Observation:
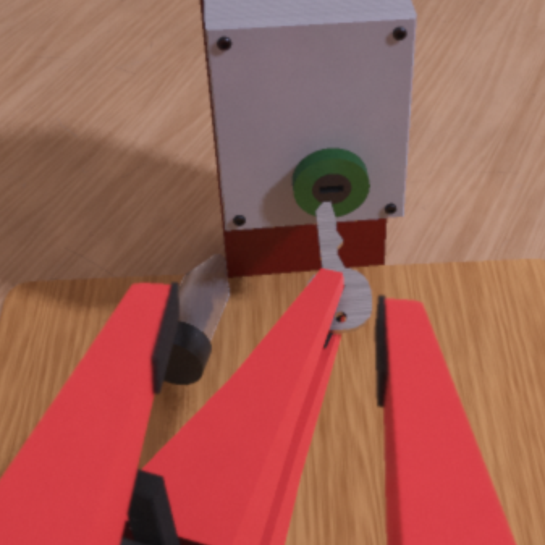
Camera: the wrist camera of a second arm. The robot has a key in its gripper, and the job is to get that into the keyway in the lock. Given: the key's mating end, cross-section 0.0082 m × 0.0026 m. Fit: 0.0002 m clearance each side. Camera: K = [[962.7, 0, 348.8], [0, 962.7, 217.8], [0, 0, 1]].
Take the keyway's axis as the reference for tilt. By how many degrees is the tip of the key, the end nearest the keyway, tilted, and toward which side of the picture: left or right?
2.8° to the right
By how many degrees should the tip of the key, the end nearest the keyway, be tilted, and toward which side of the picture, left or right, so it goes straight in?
2.8° to the left
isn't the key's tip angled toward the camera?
yes
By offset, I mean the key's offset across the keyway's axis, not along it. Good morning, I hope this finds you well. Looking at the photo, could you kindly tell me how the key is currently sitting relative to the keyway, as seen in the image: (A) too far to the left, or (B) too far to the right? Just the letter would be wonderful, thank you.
A
